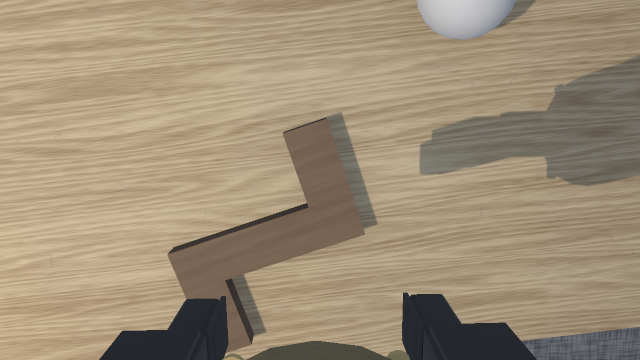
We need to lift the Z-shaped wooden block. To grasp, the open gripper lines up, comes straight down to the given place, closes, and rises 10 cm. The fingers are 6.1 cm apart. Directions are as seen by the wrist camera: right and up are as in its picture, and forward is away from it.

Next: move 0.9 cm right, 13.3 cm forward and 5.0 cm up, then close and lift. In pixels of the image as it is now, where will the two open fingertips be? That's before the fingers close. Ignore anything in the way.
(285, 177) and (377, 175)

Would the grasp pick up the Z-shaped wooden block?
Yes.

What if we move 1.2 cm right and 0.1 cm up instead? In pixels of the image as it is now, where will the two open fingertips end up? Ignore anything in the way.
(262, 316) and (437, 312)

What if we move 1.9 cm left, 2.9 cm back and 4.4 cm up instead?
(138, 196) and (356, 192)

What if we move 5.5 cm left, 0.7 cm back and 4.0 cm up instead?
(55, 206) and (240, 203)

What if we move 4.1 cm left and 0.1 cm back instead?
(108, 320) and (285, 317)

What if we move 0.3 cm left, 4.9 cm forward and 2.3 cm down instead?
(244, 335) and (375, 332)

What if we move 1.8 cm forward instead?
(237, 305) and (393, 302)
